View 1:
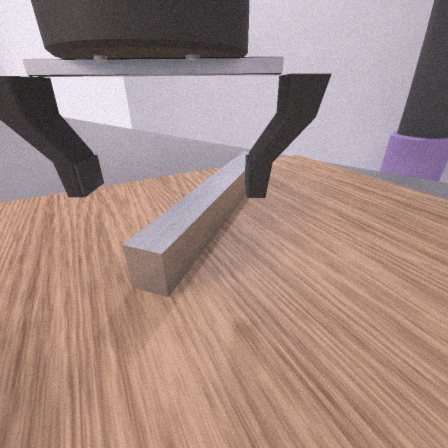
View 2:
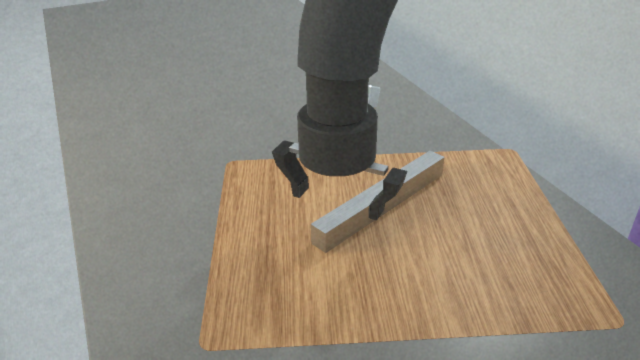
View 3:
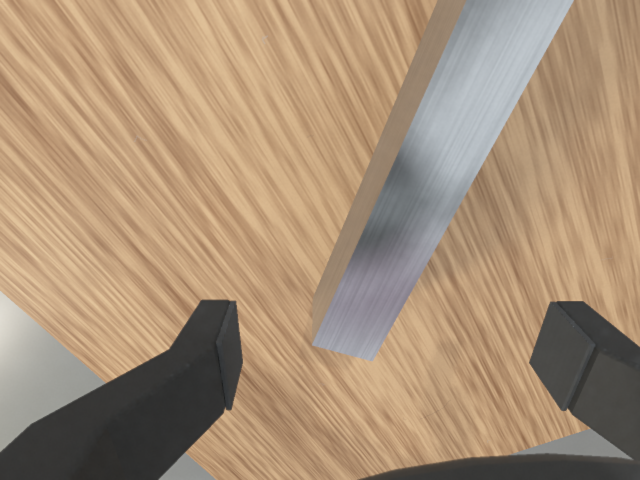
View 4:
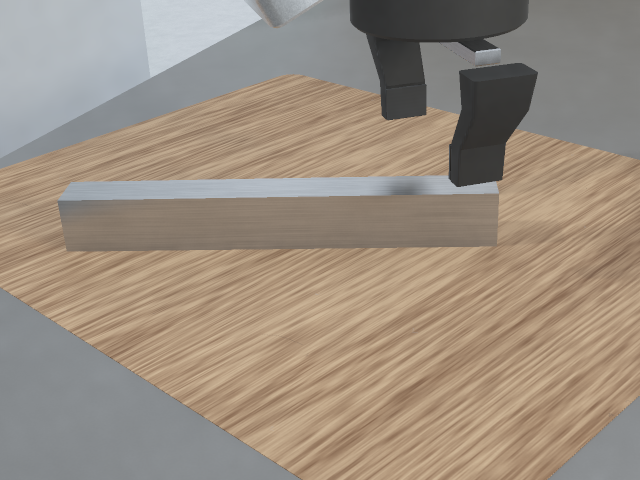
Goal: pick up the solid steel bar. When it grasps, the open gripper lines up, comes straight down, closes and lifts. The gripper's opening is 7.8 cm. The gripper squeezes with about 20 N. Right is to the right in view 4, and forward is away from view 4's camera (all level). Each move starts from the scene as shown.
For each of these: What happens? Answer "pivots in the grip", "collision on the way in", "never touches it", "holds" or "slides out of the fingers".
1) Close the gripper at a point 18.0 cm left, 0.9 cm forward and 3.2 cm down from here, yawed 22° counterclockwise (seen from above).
slides out of the fingers
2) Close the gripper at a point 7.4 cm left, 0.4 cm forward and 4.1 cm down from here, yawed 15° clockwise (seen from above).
holds
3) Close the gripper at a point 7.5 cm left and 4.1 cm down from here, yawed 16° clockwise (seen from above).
holds
